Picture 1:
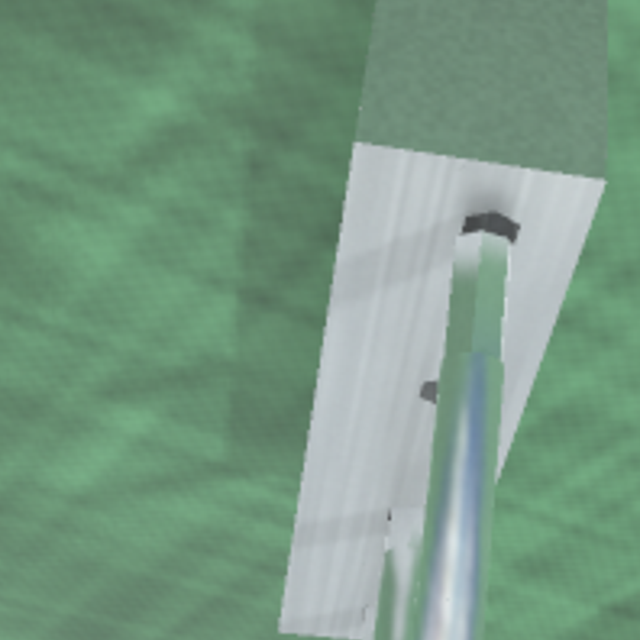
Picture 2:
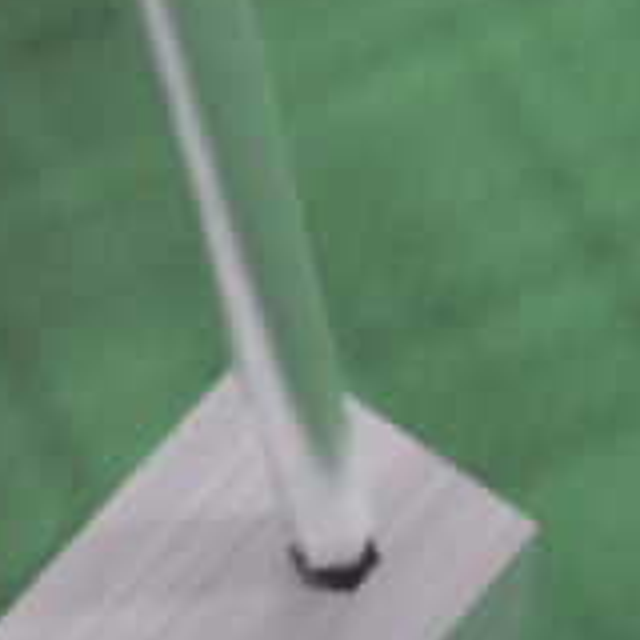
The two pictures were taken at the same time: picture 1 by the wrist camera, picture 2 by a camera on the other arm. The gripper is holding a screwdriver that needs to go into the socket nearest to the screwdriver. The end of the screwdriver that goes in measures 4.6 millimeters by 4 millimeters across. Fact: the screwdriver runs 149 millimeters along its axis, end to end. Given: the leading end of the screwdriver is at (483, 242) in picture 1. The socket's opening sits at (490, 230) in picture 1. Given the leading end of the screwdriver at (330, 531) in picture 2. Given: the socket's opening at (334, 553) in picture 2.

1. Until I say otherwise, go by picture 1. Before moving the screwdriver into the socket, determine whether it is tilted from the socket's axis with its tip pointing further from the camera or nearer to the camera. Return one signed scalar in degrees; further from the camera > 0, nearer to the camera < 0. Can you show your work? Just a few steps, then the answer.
If it were straight, the screwdriver would be seen about 53° from end-on
It's seen about 62° from end-on
Its back end leans 62 - 53 = 9° further from the camera, so its tip points nearer to the camera
So: -9
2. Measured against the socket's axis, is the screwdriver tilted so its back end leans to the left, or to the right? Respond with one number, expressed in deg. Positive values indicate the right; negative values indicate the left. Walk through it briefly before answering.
Tip at (483, 242)
20 mm back along its center line: (460, 499)
If it were straight, that would be at (465, 480)
The difference has a component of 4.3 px to the left
At about 14.82 px/mm, that's 4.3 / 14.82 = 0.3 mm
Its back end leans asin(0.3 / 20) = 1° that way, so its tip points to the right
So: -1
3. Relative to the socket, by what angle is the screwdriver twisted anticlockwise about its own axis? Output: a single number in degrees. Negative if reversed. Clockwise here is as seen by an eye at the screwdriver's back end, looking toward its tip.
11
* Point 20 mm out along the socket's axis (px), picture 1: (473, 464)
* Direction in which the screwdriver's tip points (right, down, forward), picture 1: [0.04, -0.86, 0.51]
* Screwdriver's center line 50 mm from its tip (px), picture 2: (207, 83)
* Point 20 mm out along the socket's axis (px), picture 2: (337, 355)
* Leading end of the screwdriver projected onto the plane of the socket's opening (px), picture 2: (330, 544)
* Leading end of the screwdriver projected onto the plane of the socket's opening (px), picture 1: (484, 227)
